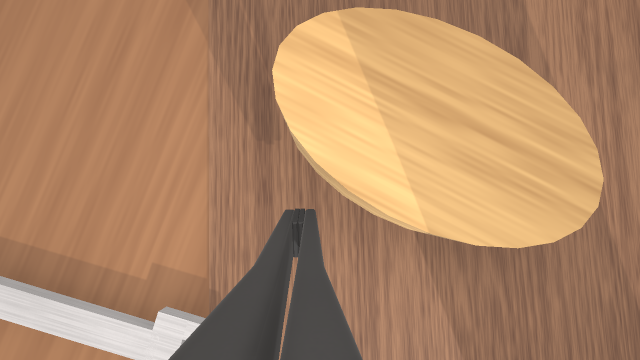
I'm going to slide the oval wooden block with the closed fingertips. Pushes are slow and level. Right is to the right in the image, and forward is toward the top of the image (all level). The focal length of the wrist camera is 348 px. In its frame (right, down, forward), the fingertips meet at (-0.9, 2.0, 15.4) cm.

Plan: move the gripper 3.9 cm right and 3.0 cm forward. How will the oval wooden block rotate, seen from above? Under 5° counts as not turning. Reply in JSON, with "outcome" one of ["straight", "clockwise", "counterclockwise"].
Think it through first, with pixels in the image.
The push goes from (300, 224) to (387, 156).
In the image, it goes mostly right.
The center of mass is at (420, 135). Projected to the push's height, it's at (423, 132).
The push's line passes through the center of mass.
Pushing right, through the center of mass, slides it with almost no turn.
Answer: {"outcome": "straight"}
